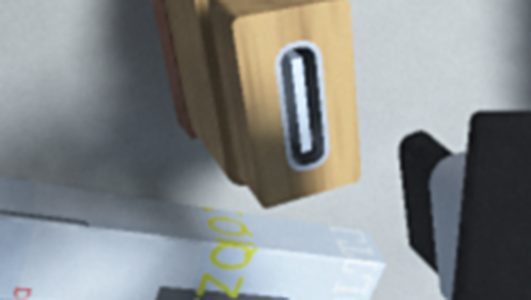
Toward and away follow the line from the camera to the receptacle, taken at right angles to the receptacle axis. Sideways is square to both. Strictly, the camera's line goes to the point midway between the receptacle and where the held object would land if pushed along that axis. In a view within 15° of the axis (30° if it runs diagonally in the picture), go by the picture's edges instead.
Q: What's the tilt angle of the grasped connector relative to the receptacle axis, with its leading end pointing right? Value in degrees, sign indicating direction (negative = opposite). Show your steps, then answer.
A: Leading end at (418, 192)
10 mm back along its center line: (453, 224)
If it were straight, that would be at (451, 225)
The difference has a component of 2.9 px right
At about 6.71 px/mm, that's 2.9 / 6.71 = 0.4 mm
Its rear end leans asin(0.4 / 10) = 2° that way, so its leading end points left
So: -2

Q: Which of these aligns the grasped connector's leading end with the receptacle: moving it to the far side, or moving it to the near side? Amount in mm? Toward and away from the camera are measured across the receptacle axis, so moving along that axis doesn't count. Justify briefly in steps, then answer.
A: Leading end at (418, 192), receptacle at (303, 108)
Gap along the axis ≈ 28.7 mm
Pushed straight in, it lands at (340, 112)
Its miss has a component of 27.2 px to the far side
Scale that way ≈ 4.8 px/mm
Offset = 27.2 / 4.8 = 5.7 mm
So: near side, 5.7 mm

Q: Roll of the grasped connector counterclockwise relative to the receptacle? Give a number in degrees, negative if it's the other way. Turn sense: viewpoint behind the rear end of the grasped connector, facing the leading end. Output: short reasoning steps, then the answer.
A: Across its leading end, its midline runs from (402, 199) to (433, 185)
Matched to the receptacle, that would run from (402, 197) to (434, 186)
So it's rolled about 4° counterclockwise
So: 4
